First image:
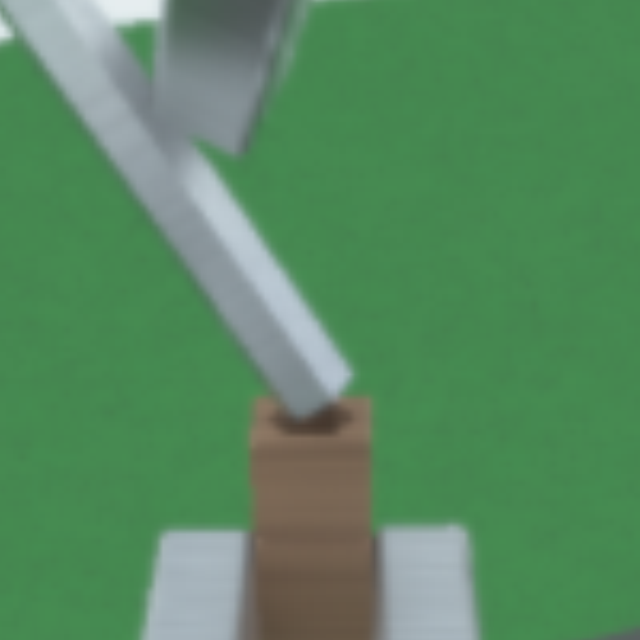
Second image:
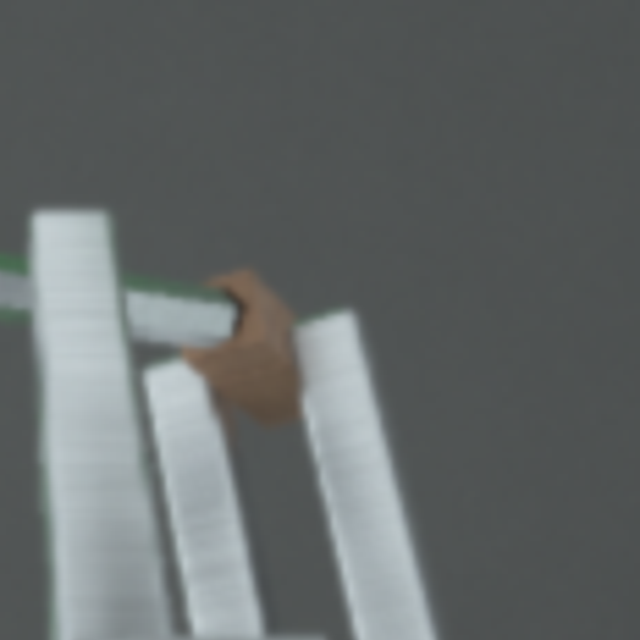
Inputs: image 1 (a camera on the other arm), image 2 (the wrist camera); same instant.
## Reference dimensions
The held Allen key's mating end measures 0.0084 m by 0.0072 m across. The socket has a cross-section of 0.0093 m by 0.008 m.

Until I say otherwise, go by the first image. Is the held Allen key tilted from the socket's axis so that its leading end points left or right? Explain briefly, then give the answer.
Leading end at x=319, y=397
30 mm back along its center line: x=146, y=150
If it were straight, that would be at x=310, y=104
The difference has a component of 166.3 px left
At about 10.8 px/mm, that's 166.3 / 10.8 = 15.4 mm
Its back end leans asin(15.4 / 30) = 31° that way, so its leading end points right
Final answer: right

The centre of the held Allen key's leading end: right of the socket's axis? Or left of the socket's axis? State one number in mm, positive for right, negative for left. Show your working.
Leading end at x=319, y=397, socket at x=310, y=417
Gap along the axis ≈ 3.2 mm
Pushed straight in, it lands at x=320, y=425
Its miss has a component of 9.2 px right
Scale that way ≈ 9.88 px/mm
Offset = 9.2 / 9.88 = 0.9 mm
Final answer: 0.9

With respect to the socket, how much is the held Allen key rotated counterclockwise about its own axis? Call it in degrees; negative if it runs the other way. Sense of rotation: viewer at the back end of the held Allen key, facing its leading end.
-1
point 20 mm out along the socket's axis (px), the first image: x=304, y=231
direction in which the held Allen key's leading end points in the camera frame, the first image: [0.52, 0.74, 0.42]
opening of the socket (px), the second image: x=215, y=315
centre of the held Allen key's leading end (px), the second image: x=218, y=319
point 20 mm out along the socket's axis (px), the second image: x=167, y=270
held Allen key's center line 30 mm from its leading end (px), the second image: x=40, y=293
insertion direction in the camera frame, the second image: [0.44, 0.33, 0.83]
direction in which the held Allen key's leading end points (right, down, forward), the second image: [0.83, 0.14, 0.53]
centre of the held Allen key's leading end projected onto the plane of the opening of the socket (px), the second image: x=225, y=325

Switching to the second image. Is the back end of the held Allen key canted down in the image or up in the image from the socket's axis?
down

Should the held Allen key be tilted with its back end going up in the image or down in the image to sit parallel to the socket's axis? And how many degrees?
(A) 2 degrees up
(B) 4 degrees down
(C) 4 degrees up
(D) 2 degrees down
C
